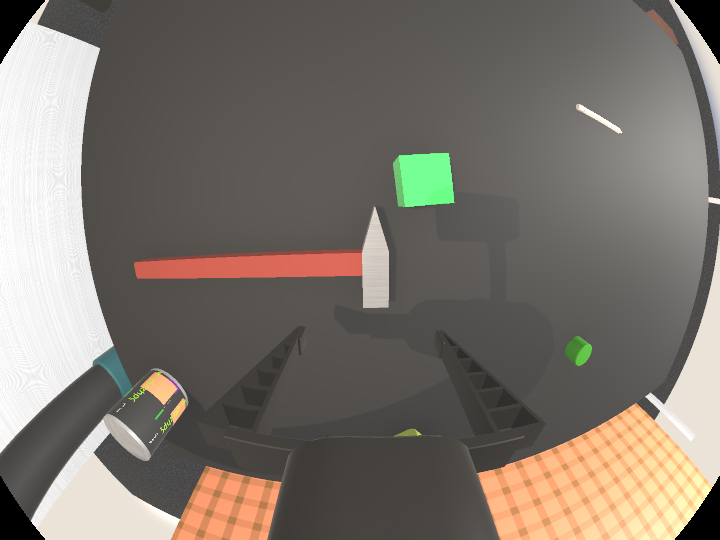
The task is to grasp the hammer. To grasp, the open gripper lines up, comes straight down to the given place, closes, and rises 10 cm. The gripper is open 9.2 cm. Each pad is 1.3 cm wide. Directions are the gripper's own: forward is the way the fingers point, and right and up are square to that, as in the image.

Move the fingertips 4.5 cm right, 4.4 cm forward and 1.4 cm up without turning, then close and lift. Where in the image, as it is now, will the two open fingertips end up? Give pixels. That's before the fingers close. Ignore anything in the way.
(369, 297) and (471, 299)

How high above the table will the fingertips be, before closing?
1.1 cm

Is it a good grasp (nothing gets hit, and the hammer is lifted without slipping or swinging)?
No
